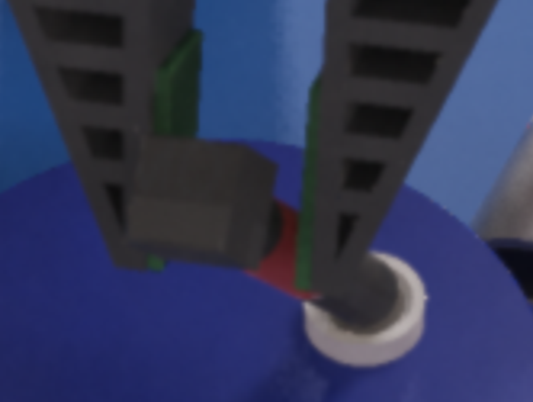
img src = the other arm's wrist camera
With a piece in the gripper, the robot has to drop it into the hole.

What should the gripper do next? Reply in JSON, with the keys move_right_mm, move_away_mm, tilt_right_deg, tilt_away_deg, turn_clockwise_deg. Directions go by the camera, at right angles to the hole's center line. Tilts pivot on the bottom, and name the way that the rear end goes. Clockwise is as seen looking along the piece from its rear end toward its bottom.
{"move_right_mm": -0.1, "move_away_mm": 1.2, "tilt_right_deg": 21, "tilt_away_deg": 28, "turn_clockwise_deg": 0}
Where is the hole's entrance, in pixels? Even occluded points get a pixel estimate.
(364, 297)
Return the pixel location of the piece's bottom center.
(364, 291)
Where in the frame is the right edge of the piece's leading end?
(398, 288)
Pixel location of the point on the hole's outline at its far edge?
(364, 266)
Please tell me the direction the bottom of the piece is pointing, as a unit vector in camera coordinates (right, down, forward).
[0.41, 0.13, 0.90]
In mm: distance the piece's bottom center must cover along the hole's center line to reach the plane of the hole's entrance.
3 mm
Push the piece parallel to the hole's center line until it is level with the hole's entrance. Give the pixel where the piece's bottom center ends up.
(364, 305)
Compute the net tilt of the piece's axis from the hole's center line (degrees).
34°
